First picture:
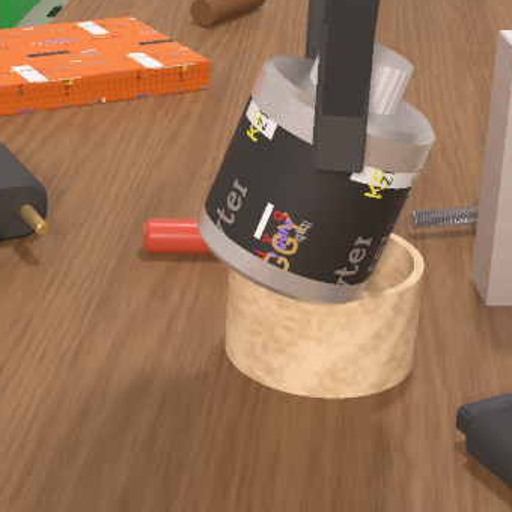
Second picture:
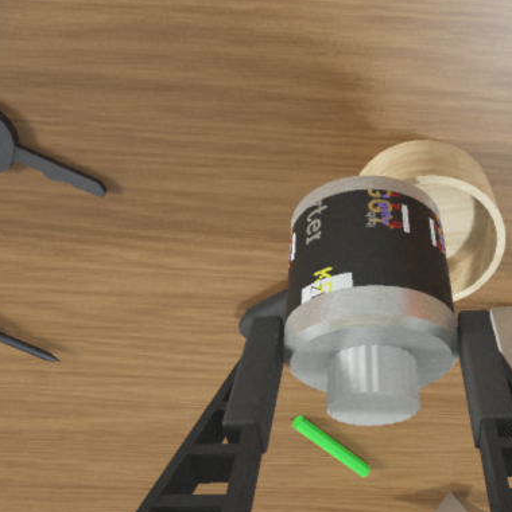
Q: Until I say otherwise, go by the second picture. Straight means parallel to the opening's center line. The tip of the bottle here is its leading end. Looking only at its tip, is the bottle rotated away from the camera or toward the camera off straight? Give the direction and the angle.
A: Toward the camera, 19°

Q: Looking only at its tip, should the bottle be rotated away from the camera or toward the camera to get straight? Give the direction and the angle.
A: Away from the camera, 19°

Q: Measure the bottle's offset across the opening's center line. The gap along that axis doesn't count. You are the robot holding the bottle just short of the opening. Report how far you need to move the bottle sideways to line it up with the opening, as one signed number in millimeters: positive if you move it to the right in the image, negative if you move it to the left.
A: +19.0 mm

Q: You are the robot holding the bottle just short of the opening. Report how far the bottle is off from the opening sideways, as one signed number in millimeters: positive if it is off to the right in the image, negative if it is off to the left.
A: -19.0 mm

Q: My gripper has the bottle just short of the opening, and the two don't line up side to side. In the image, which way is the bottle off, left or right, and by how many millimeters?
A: Left, 19.0 mm

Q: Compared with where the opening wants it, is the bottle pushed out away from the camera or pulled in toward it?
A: Pulled in

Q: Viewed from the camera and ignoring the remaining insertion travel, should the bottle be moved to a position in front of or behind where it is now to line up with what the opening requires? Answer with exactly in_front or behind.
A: behind

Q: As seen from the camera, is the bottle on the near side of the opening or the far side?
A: near
